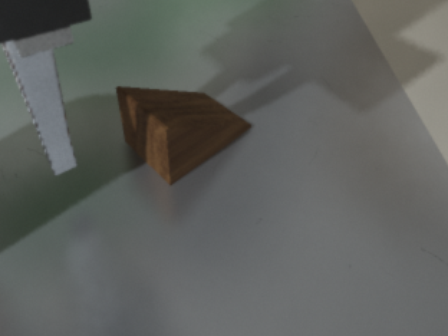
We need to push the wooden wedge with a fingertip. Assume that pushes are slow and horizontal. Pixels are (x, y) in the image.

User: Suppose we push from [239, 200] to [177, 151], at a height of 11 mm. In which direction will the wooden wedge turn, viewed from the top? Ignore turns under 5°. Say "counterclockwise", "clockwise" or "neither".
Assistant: clockwise

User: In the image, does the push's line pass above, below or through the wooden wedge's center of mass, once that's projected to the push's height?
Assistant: Below it

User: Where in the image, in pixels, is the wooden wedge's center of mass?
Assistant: [176, 125]
